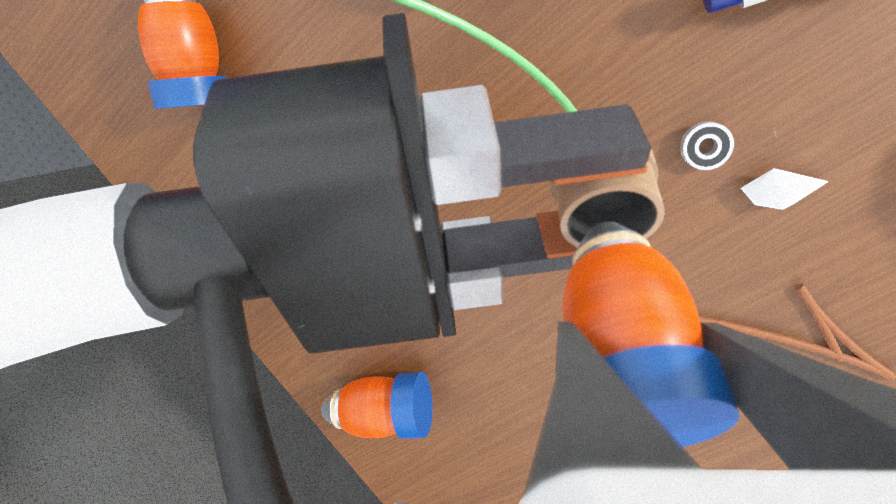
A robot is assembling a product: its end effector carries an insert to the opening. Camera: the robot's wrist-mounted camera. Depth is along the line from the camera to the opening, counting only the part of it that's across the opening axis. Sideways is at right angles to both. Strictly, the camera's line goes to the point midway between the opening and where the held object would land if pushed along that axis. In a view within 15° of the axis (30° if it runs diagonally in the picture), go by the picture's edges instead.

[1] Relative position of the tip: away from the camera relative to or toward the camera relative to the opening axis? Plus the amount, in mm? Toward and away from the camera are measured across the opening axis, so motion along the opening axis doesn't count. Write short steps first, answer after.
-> Tip at (604, 233), opening at (611, 221)
Gap along the axis ≈ 0.4 mm
Pushed straight in, it lands at (604, 232)
Its miss has a component of 9.4 px away from the camera
Scale that way ≈ 1.9 px/mm
Offset = 9.4 / 1.9 = 4.9 mm
=> Away, 4.9 mm

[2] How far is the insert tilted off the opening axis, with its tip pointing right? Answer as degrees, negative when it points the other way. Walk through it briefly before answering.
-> Tip at (604, 233)
50 mm back along its center line: (642, 371)
If it were straight, that would be at (632, 372)
The difference has a component of 10.2 px right
At about 3.81 px/mm, that's 10.2 / 3.81 = 2.7 mm
Its rear end leans asin(2.7 / 50) = 3° that way, so its tip points left
=> -3

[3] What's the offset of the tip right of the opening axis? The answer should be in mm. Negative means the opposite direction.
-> -2.9

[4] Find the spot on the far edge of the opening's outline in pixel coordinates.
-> (616, 245)

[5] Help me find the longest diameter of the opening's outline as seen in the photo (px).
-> 88 px

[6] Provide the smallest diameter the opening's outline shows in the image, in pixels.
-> 53 px

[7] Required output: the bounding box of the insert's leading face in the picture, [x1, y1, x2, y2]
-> [587, 221, 622, 244]

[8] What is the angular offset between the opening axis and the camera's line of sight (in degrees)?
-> 51 deg

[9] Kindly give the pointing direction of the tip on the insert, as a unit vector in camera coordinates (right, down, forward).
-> [-0.02, -0.79, 0.62]

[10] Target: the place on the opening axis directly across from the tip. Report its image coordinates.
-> (611, 222)
